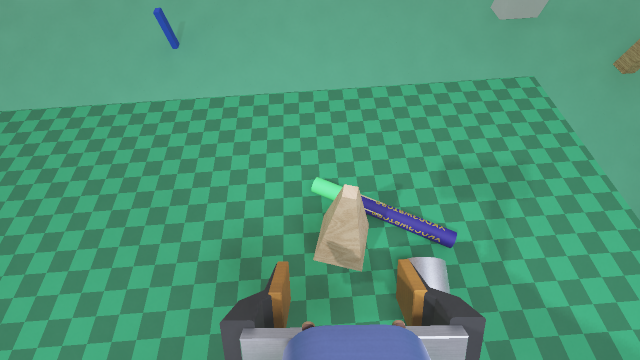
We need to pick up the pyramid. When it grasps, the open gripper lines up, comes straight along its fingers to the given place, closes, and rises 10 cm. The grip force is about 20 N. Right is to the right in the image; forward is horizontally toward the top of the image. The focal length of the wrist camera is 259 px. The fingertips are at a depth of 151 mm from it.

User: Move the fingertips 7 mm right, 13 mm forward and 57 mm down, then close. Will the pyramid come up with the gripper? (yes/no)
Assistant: no

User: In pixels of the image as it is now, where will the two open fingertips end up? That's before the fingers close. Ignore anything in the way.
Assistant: [308, 275] and [386, 273]

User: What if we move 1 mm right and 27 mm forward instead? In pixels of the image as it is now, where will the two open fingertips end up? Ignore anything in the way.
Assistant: [294, 235] and [392, 233]

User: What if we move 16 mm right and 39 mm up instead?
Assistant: [313, 265] and [452, 263]
